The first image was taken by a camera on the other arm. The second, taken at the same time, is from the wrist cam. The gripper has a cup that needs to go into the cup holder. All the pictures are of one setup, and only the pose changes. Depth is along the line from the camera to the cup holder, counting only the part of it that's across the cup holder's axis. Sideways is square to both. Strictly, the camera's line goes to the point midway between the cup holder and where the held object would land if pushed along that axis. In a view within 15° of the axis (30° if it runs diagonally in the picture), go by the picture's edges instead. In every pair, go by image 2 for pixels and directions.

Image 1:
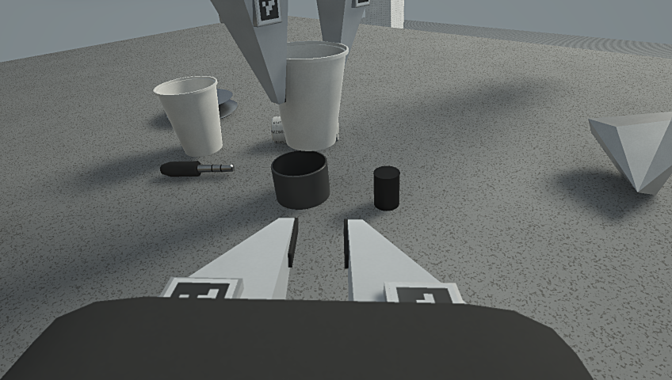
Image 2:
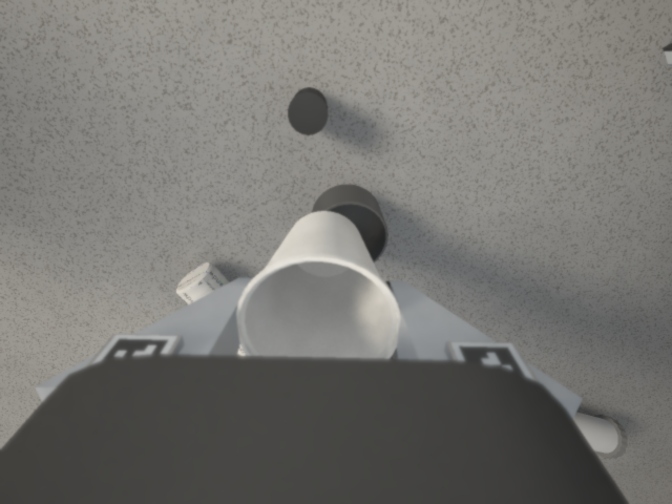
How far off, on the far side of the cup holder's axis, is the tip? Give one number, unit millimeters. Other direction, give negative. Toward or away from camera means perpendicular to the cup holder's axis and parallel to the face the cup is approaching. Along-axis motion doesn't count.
-3.7
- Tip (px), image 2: [324, 245]

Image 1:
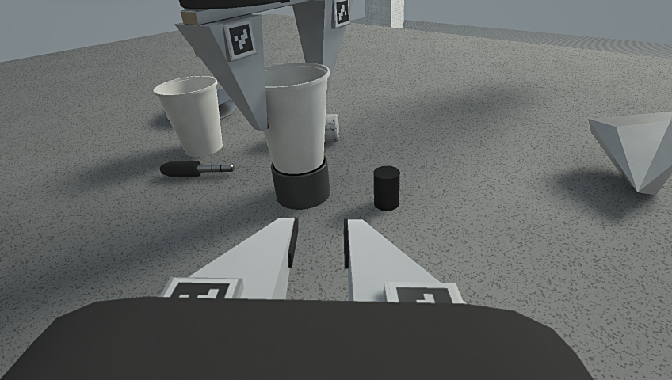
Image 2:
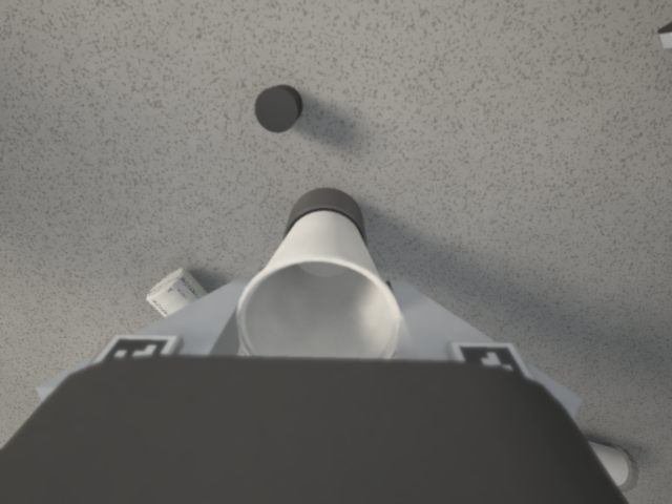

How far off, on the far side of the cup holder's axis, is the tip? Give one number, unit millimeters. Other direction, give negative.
0.0
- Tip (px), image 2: [324, 245]

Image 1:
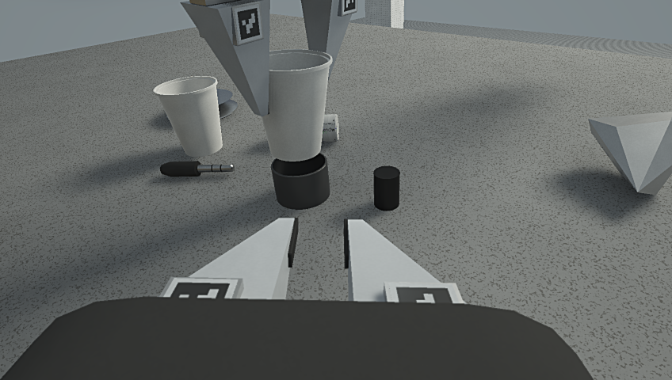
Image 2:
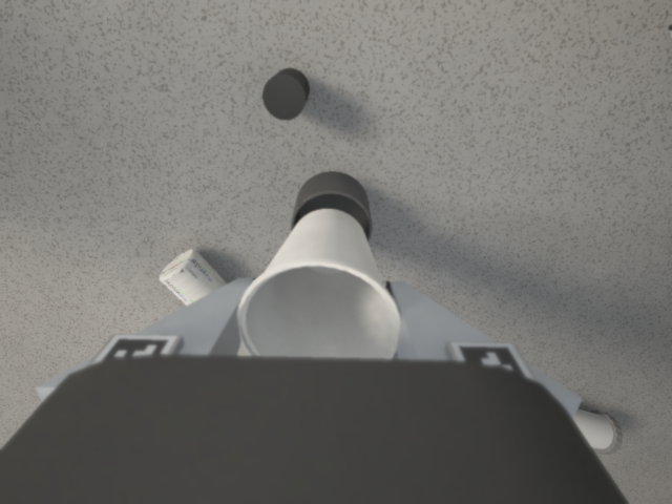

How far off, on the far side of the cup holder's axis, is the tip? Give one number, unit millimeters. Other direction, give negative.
+2.5
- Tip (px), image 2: [328, 243]

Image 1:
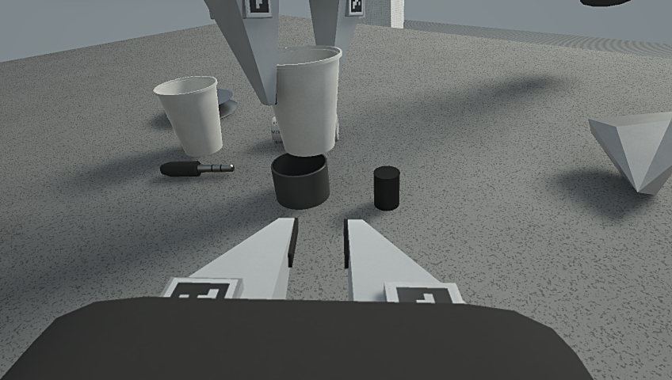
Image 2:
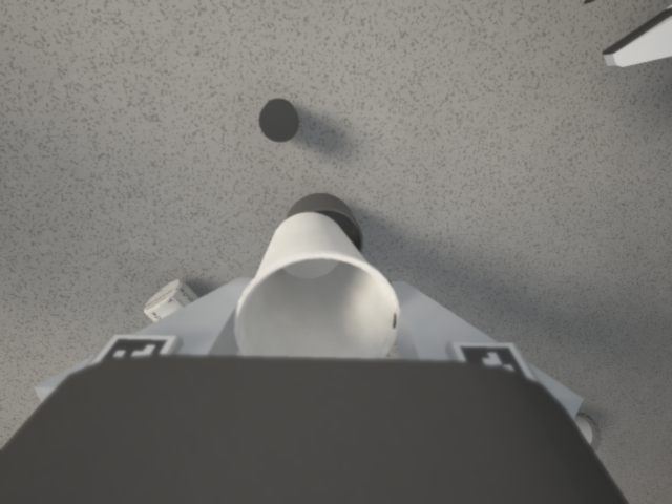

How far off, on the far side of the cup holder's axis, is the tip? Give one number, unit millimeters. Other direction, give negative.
-5.7
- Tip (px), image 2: [309, 247]

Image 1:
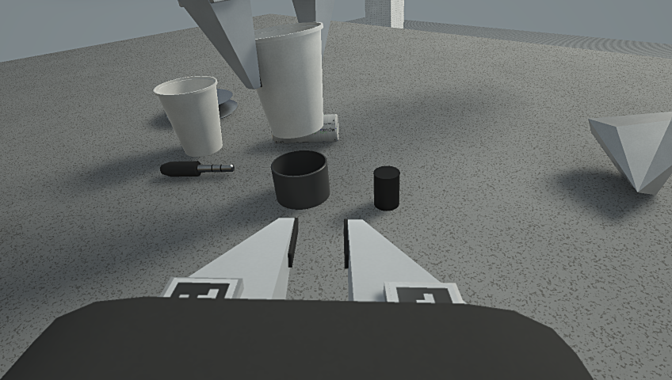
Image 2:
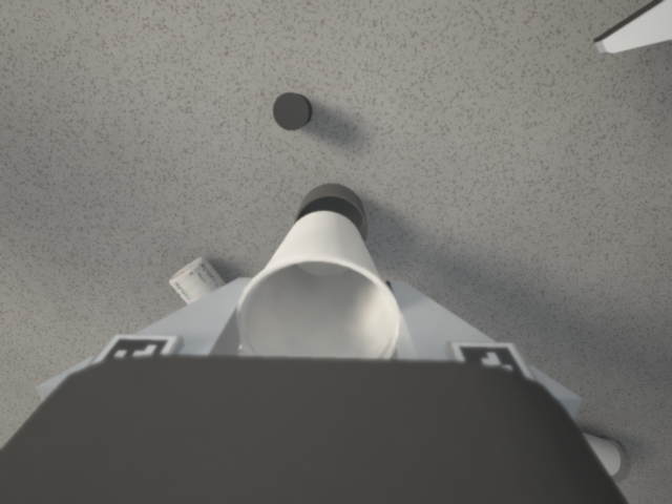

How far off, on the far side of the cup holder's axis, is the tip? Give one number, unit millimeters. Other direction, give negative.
-1.0
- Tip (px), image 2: [324, 245]

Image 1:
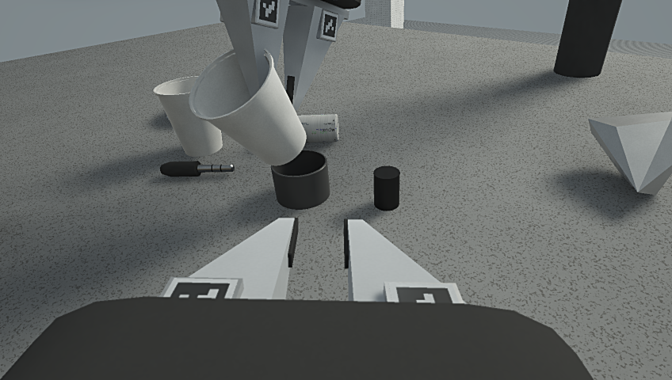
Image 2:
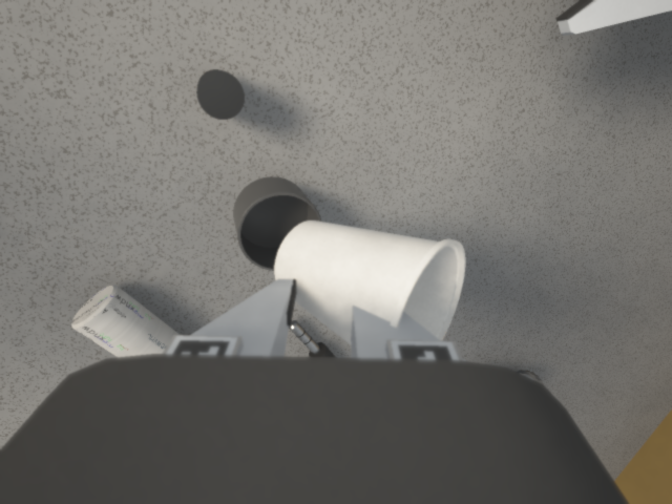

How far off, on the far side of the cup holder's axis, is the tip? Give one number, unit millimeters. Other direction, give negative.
+7.9
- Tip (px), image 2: [304, 258]
